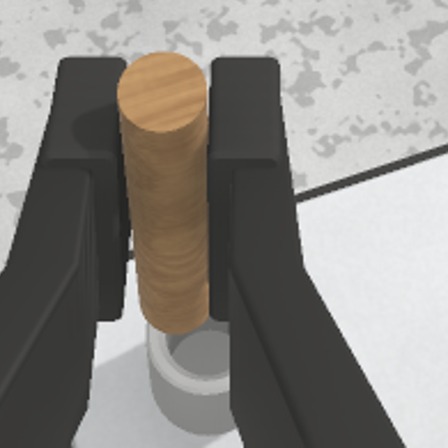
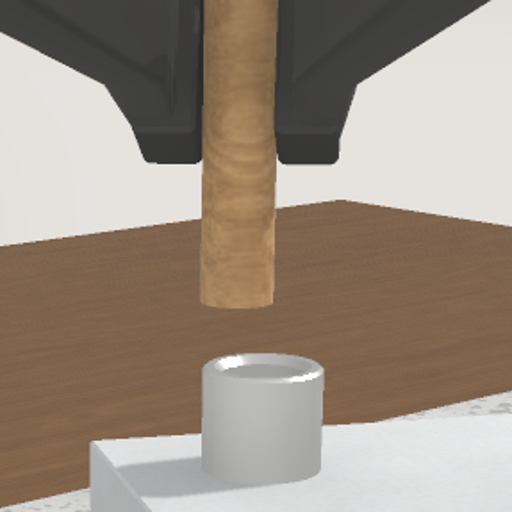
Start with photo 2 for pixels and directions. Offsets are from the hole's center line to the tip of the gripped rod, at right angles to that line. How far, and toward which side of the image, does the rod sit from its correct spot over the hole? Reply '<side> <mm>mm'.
left 3.1mm
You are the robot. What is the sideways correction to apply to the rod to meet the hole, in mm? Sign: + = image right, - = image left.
+3.1 mm
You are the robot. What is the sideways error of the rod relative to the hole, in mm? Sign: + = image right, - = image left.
-3.1 mm
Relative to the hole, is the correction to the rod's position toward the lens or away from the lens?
Toward the lens
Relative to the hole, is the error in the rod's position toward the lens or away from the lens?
Away from the lens
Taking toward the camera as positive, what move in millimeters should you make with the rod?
0.6 mm
